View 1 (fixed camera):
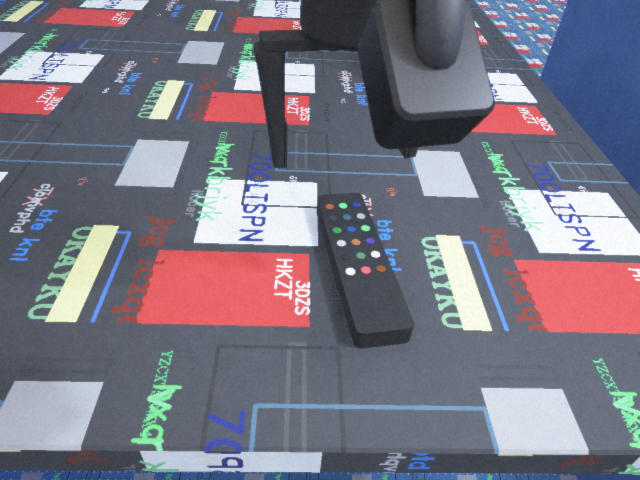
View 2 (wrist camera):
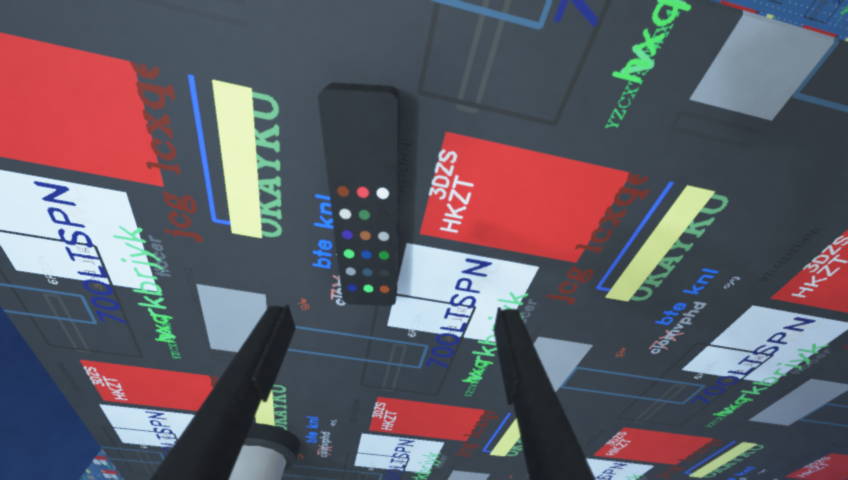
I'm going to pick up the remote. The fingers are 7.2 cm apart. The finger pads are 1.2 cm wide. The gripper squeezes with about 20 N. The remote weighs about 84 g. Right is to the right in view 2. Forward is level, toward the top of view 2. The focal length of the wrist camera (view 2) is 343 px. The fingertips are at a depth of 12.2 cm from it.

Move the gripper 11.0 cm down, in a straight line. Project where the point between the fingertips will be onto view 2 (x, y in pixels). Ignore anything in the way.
(407, 181)

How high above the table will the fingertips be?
1.0 cm

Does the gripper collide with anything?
Yes.

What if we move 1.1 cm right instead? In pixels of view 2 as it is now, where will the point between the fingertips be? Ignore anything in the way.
(424, 317)

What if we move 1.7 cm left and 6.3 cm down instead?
(369, 222)

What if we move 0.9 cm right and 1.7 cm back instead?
(420, 347)

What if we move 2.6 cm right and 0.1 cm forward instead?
(467, 316)
